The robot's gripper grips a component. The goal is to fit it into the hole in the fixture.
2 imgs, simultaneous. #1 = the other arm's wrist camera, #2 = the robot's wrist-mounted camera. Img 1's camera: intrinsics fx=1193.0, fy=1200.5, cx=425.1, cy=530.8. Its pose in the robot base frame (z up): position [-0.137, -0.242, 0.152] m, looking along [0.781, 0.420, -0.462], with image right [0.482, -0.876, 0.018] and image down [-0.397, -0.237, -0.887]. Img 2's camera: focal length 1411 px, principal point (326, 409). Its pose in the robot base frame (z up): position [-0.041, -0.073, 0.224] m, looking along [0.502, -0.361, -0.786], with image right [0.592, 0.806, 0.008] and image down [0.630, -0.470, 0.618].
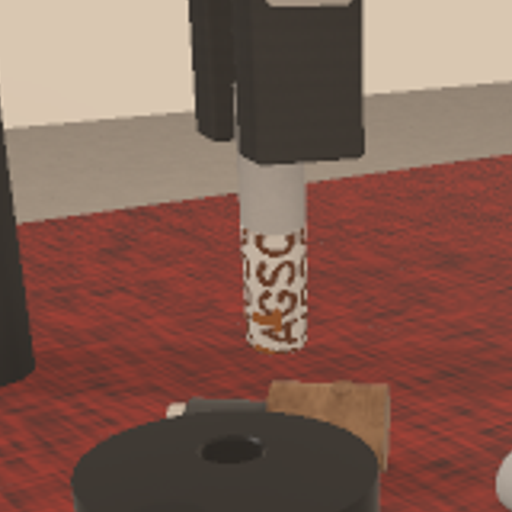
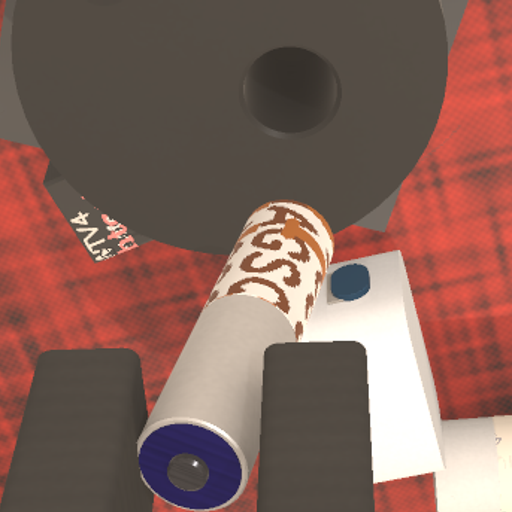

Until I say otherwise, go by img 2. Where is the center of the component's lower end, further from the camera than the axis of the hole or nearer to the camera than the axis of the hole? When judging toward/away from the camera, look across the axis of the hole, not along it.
further
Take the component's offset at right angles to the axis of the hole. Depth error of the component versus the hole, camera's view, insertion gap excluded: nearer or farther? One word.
farther
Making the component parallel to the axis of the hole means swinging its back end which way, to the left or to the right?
right
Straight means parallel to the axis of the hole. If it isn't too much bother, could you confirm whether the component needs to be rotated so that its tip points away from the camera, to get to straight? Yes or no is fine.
No
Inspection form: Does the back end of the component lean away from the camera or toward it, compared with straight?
The back end leans 3° toward the camera.
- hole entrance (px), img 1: (232, 448)
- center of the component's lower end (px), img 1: (277, 340)
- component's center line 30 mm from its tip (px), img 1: (271, 172)
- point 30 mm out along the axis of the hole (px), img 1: (221, 281)
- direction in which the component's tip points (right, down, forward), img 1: [-0.05, 0.78, 0.63]
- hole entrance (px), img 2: (290, 92)
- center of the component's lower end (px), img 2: (289, 239)
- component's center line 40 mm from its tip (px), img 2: (201, 442)
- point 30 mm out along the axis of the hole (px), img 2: (286, 219)
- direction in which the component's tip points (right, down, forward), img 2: [0.18, -0.56, 0.81]
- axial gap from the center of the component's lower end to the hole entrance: 18.8 mm
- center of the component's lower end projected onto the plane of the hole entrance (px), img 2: (291, 161)
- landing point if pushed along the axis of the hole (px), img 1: (281, 440)
